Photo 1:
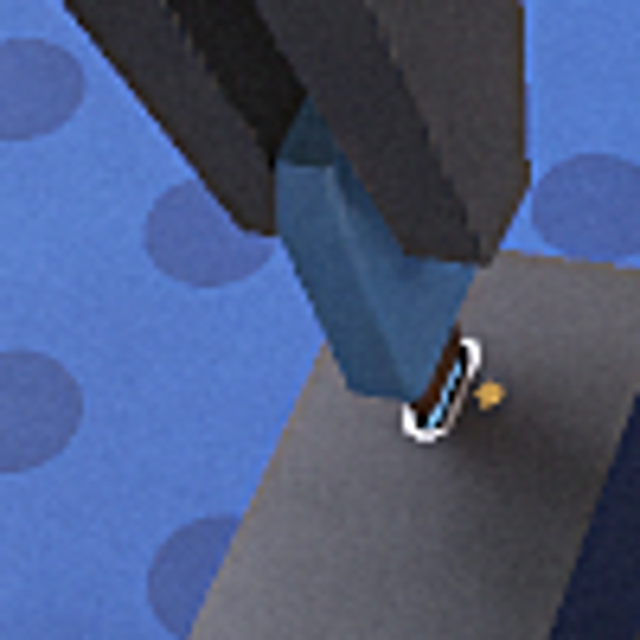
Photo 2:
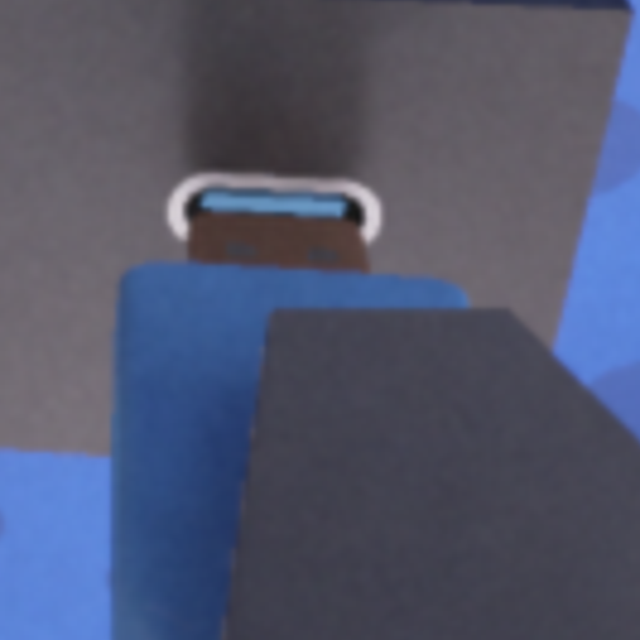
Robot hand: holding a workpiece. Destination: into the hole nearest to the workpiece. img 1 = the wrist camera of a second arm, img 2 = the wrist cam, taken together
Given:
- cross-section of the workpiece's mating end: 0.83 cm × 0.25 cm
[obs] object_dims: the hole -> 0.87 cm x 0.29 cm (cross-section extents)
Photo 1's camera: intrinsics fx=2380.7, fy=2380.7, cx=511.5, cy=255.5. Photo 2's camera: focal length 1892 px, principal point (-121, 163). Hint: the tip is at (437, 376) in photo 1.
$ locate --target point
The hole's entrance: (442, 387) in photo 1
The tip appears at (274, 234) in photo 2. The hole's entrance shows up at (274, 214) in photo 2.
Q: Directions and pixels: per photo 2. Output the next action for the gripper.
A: It's lined up and straight, so push it straight in.
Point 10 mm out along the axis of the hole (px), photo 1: (411, 313)
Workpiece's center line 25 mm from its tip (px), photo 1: (356, 176)
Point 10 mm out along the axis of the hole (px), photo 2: (290, 341)
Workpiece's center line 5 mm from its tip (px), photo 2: (282, 297)
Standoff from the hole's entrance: 1.7 mm
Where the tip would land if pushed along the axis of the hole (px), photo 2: (271, 214)
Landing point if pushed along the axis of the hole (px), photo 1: (442, 388)
